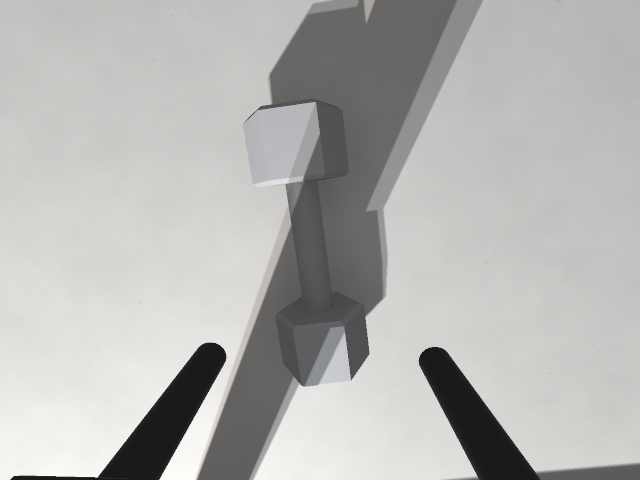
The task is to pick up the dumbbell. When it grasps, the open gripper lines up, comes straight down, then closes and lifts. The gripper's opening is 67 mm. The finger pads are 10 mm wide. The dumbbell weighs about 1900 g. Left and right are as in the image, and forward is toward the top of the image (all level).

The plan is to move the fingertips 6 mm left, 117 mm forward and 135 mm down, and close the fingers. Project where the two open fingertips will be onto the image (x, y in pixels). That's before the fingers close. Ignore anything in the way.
(269, 103) and (361, 104)

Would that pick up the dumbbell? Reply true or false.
false

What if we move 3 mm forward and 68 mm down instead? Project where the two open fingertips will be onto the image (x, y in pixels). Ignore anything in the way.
(265, 284) and (381, 286)

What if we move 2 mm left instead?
(222, 353) and (411, 357)

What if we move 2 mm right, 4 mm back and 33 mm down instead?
(255, 323) and (399, 325)

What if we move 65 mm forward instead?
(216, 165) and (429, 168)

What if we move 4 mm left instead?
(216, 353) and (404, 357)

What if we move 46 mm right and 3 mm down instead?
(356, 349) and (541, 353)

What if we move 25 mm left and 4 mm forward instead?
(156, 342) and (345, 346)

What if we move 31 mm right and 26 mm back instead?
(314, 418) and (496, 422)
